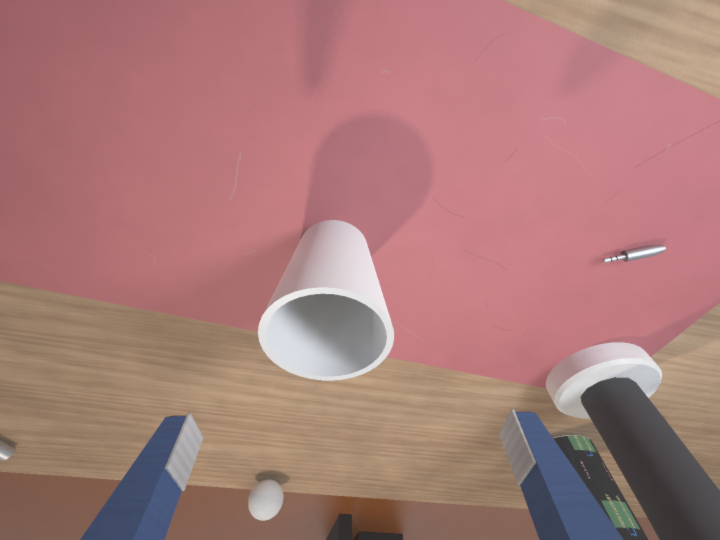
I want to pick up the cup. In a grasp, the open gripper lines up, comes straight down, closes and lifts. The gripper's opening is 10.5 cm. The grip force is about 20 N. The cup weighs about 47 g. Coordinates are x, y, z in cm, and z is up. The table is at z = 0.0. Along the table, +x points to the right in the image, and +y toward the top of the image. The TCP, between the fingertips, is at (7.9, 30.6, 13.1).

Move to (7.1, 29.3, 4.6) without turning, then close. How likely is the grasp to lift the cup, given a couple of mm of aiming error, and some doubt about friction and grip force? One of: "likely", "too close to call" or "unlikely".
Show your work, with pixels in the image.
Open fingertips: (245, 292) and (430, 291)
Their height above the table: 4.6 cm
Way in: clear.
The fingers overlap it by 3.4 cm from their tips.
Width at the pads: 6.2 cm
Once gripped, the pads press on it head-on.
Weight: about 47 g
Center of mass: (331, 285), 0.2 cm horizontally from the middle of where it's gripped
The pads can hold that.
Answer: likely

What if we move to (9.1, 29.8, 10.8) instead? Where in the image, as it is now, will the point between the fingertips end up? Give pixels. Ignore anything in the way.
(381, 381)

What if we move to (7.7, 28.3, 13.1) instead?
(348, 455)

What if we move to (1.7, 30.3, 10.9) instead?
(195, 377)

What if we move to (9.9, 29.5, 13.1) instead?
(408, 438)

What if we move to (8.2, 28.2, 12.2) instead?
(359, 433)

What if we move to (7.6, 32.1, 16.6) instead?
(335, 534)

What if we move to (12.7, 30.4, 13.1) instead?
(489, 423)

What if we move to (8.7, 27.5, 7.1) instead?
(366, 347)
